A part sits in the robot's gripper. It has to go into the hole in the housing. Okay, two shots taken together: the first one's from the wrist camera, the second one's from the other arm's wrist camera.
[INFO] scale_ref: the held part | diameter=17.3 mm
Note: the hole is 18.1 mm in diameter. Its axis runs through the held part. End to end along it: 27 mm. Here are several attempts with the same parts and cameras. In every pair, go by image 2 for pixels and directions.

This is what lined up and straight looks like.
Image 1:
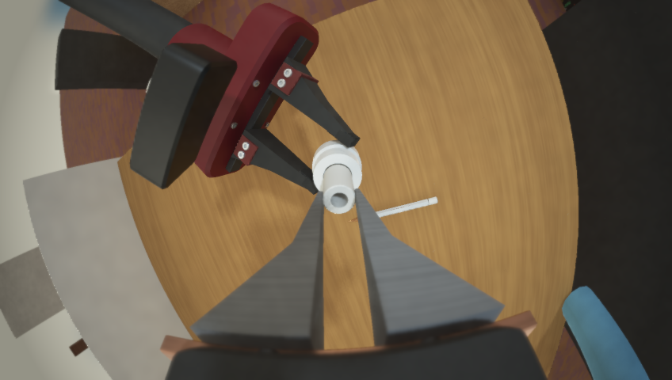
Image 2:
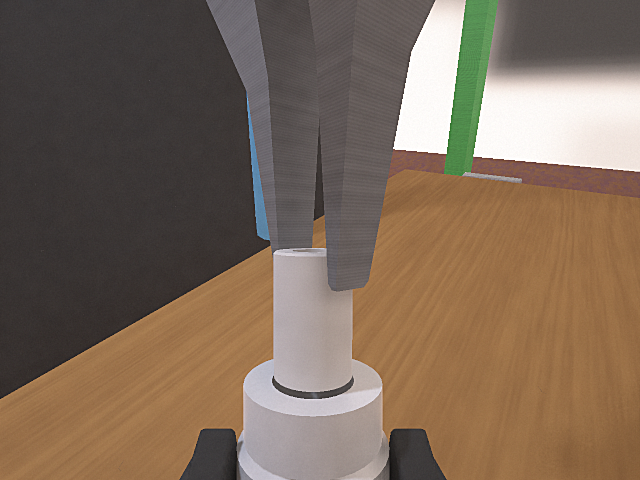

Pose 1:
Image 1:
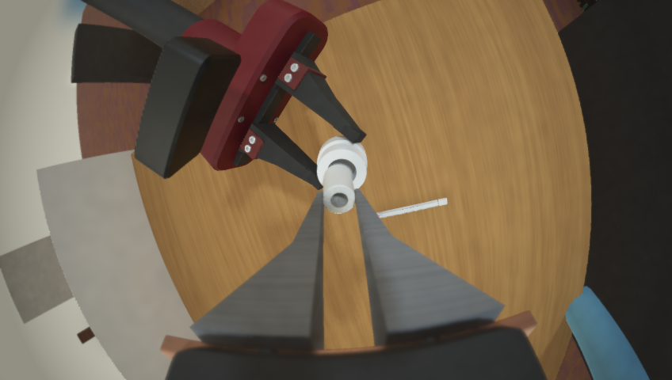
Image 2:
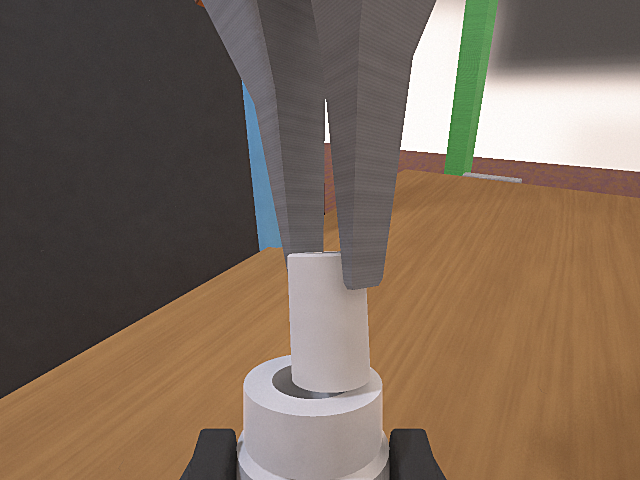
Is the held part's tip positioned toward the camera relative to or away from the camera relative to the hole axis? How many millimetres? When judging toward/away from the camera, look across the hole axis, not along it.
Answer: Toward, 0.1 mm
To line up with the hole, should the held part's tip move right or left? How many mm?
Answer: Left, 4.0 mm
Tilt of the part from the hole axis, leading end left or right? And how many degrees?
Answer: Right, 2°
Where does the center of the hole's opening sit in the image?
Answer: [312, 378]
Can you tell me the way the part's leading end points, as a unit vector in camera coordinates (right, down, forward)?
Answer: [0.04, 1.00, -0.04]

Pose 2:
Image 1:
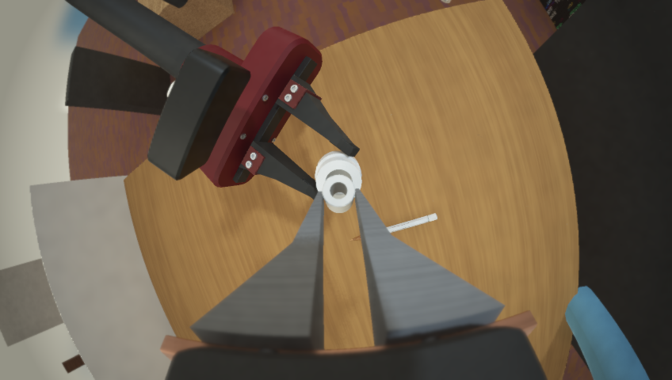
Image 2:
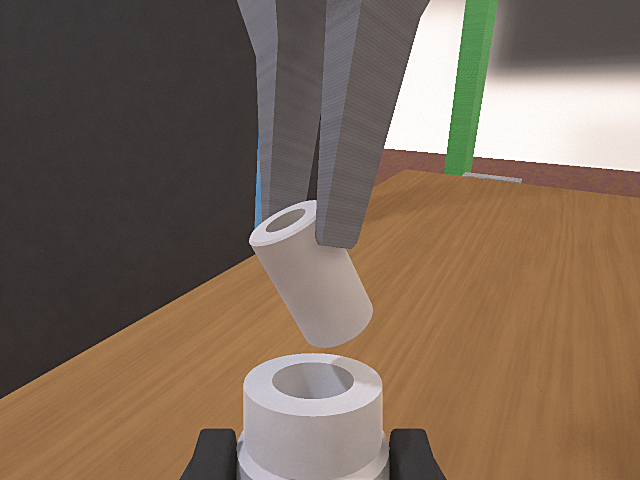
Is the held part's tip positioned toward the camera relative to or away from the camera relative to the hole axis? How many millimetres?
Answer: Away, 4.3 mm
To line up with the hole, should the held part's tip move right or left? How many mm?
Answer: Left, 5.6 mm
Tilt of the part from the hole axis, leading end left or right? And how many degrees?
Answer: Right, 24°
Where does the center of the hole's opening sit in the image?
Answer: [312, 378]
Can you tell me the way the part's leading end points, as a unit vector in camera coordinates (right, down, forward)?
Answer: [0.42, 0.84, 0.35]
